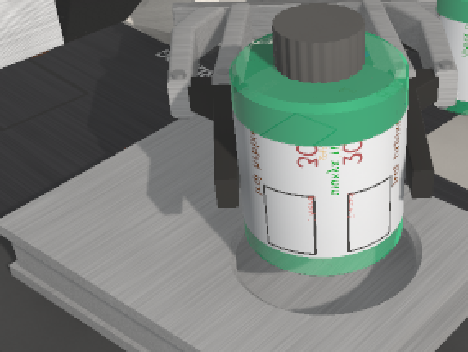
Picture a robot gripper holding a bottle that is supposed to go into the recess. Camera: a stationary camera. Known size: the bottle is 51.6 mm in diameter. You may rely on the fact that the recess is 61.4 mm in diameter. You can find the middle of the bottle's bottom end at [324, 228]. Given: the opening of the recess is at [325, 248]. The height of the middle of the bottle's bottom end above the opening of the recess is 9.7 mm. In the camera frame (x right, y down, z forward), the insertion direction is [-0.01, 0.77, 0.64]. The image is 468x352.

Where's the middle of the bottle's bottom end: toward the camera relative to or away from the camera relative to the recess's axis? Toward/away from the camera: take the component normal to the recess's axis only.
Toward

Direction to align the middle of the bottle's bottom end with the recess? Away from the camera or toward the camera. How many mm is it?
Away, 1.6 mm

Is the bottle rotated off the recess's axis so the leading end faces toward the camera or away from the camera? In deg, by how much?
0°

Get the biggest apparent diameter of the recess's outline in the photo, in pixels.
181 px

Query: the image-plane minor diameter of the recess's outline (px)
115 px

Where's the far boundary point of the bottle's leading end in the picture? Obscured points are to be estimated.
[323, 186]

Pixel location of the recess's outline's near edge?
[327, 310]

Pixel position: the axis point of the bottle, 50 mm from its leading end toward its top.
[320, 94]

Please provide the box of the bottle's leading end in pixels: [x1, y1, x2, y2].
[252, 186, 395, 276]

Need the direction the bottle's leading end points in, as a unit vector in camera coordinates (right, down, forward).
[-0.01, 0.77, 0.63]

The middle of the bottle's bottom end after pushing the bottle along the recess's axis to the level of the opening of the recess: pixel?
[324, 251]

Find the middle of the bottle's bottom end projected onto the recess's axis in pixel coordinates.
[325, 225]
